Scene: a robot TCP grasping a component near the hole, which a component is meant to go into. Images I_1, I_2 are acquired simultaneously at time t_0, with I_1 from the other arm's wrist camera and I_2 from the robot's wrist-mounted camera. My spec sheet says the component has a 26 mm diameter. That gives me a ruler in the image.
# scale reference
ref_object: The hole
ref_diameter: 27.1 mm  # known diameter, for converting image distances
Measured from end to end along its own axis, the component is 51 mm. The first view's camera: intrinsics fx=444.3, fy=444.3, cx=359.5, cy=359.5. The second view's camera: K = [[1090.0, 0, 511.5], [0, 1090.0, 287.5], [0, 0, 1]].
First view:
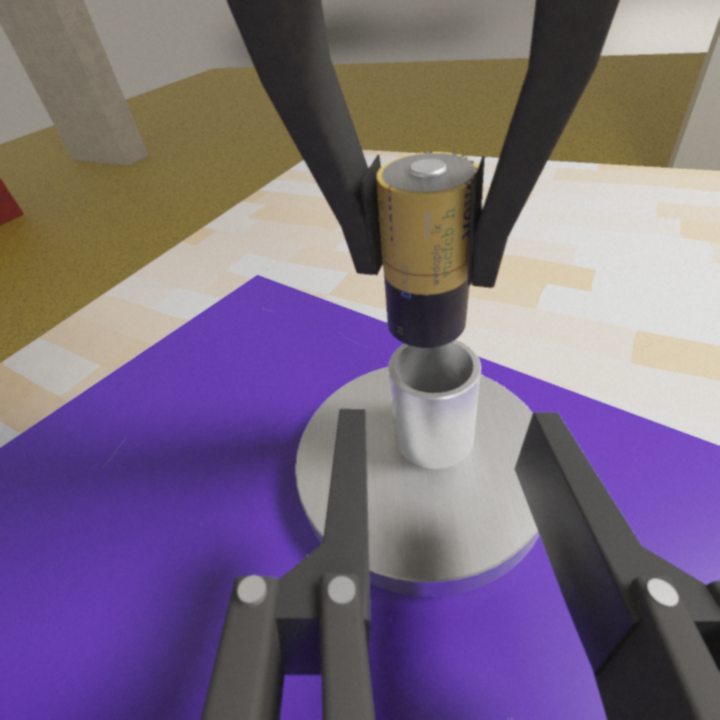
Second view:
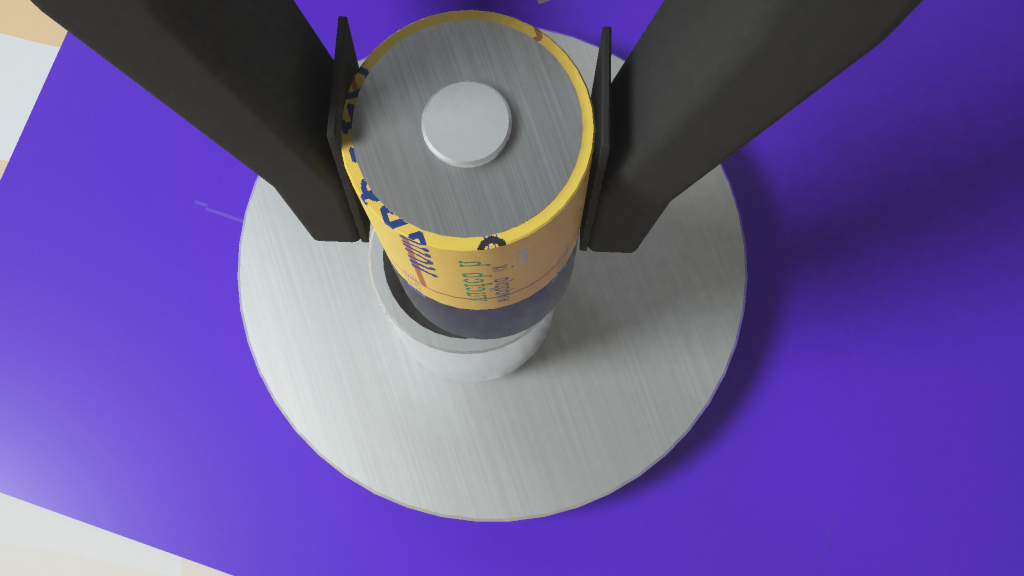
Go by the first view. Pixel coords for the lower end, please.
(426, 321)

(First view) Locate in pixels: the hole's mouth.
(433, 364)

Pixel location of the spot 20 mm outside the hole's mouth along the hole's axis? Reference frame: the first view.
(433, 319)

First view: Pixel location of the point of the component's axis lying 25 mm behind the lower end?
(426, 256)

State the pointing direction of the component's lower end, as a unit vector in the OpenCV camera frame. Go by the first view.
[0.10, 0.70, 0.70]

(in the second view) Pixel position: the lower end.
(485, 252)

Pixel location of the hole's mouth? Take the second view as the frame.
(467, 255)

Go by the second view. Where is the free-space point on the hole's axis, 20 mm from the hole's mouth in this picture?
(463, 224)

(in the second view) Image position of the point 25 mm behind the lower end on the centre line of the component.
(478, 200)

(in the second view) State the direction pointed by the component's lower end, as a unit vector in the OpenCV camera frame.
[0.01, 0.22, 0.97]

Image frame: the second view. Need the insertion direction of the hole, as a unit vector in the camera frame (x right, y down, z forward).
[-0.01, 0.19, 0.98]

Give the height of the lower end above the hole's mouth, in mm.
16.0

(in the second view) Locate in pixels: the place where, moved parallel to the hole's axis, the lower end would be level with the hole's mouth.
(486, 274)

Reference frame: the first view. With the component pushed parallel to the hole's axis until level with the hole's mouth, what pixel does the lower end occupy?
(426, 357)

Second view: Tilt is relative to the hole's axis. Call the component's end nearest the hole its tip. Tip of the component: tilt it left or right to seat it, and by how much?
Left by 2°

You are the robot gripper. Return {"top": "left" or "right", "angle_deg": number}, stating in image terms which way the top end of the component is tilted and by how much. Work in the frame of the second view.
{"top": "left", "angle_deg": 2}

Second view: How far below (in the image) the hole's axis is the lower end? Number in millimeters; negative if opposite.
3.2

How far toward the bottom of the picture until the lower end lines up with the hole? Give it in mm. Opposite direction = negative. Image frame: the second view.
-3.2

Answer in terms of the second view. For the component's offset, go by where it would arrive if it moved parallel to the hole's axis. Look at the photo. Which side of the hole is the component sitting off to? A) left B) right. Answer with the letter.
B

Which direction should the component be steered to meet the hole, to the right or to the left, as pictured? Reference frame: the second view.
It should be steered to the left.

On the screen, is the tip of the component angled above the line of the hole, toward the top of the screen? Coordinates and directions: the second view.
No
